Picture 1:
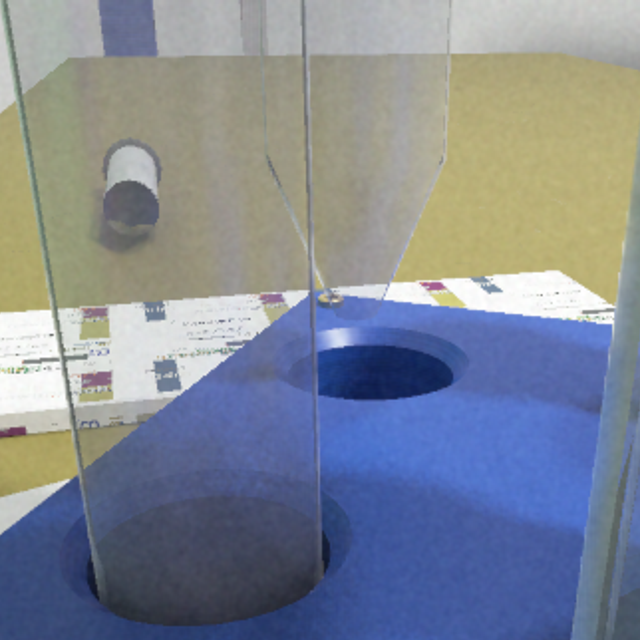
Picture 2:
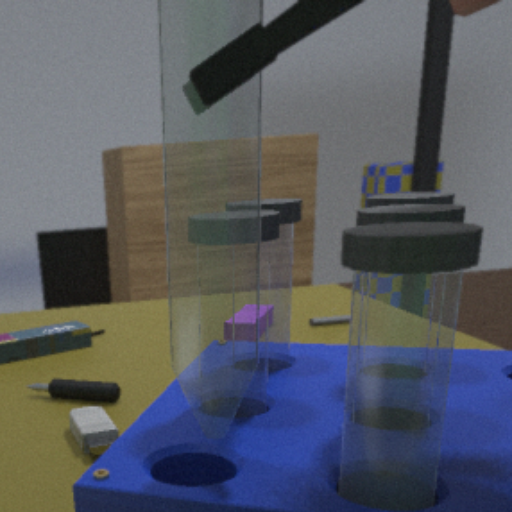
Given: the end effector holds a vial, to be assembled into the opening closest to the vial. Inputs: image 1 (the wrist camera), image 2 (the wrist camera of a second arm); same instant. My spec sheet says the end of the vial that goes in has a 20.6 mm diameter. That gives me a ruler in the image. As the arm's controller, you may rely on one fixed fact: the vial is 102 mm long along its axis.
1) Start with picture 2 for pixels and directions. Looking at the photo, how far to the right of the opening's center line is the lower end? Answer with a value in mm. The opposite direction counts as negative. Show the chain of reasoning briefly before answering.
Lower end at (215, 435), opening at (193, 463)
Gap along the axis ≈ 8.3 mm
Pushed straight in, it lands at (215, 465)
Its miss has a component of 22.2 px to the right
Scale that way ≈ 3.96 px/mm
Offset = 22.2 / 3.96 = 5.6 mm
=> 5.6
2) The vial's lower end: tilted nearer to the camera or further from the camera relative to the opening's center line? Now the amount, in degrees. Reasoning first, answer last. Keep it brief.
If it were straight, the vial would be seen about 67° from end-on
It's seen about 67° from end-on
Its tail end leans 67 - 67 = 0°
=> 0 degrees
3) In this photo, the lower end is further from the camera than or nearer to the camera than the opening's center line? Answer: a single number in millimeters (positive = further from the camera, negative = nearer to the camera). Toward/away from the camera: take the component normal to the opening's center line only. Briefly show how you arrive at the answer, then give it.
Picture 2: lower end at (215, 435), opening at (193, 463)
Picture 1: lower end at (356, 313), opening at (370, 360)
Let g be the gap along the axis, d the offset away from picture 2's camera, and s the offset to the right in picture 2
s ≈ 5.6 mm
In picture 2 it looks 6.9 mm out along the axis: 0.91 g + 0.42 d - 0.01 s = 6.9
In picture 1 it looks -1.8 mm across the axis (right is positive): 1.0 d - 0.06 s = -1.8
Solving: g = 8.3 mm, d = -1.5 mm
=> -1.5
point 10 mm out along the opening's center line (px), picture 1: (370, 286)
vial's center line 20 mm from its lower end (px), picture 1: (355, 143)
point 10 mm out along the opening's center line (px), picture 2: (192, 427)
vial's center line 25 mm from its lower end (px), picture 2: (213, 336)
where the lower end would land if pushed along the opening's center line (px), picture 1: (356, 376)
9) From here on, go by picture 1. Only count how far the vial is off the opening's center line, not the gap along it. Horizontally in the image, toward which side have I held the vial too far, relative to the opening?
The left.
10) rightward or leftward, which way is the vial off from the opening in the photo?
leftward
